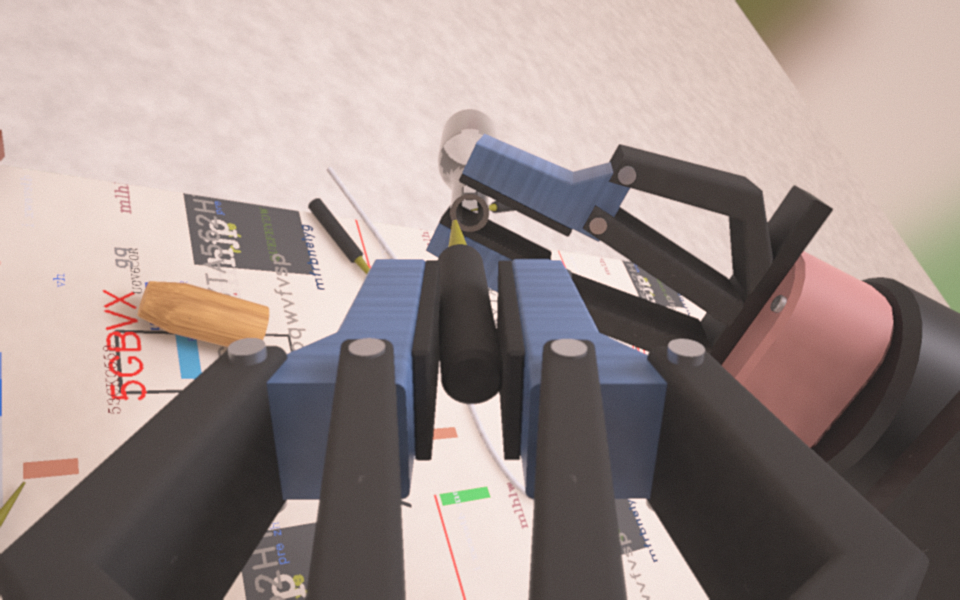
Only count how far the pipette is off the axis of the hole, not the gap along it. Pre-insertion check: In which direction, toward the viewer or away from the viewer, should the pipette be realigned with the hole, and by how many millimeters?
Away from the viewer, 1.8 mm
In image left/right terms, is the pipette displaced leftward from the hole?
Yes
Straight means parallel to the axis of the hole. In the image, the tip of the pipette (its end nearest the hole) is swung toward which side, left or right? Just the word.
left
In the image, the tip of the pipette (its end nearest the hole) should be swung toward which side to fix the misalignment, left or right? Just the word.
right
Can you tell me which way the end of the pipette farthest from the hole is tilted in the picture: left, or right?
Right
